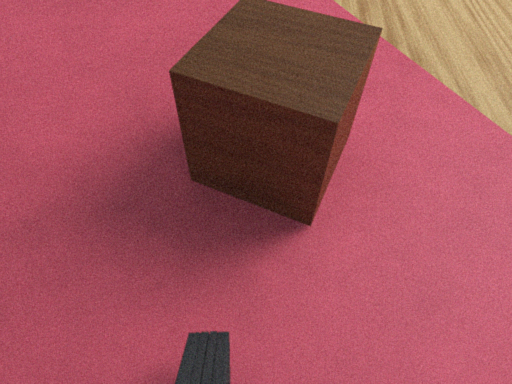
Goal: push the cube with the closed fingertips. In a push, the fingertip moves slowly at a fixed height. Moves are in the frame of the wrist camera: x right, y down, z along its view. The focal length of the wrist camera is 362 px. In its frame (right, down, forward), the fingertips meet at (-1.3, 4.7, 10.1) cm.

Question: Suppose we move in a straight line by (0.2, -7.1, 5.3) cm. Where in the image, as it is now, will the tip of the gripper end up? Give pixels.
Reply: (231, 135)

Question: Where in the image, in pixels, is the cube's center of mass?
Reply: (277, 111)

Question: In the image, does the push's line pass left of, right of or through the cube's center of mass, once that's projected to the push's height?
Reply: Left of it

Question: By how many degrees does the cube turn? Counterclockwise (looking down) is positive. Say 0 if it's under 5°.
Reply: -36
